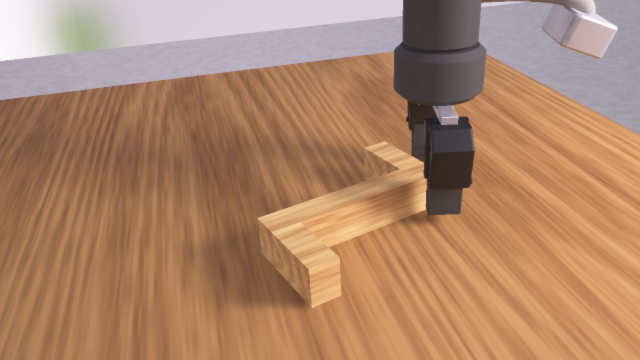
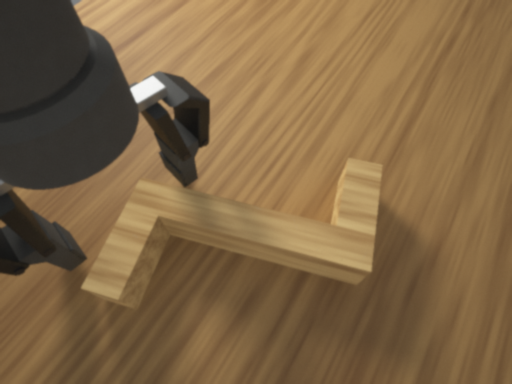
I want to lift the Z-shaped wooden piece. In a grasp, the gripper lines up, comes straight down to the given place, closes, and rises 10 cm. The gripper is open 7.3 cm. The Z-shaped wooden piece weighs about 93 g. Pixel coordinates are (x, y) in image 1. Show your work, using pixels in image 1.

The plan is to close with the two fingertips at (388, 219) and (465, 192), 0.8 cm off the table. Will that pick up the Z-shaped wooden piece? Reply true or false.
Way in: a finger hits the Z-shaped wooden piece at (377, 188).
Answer: false
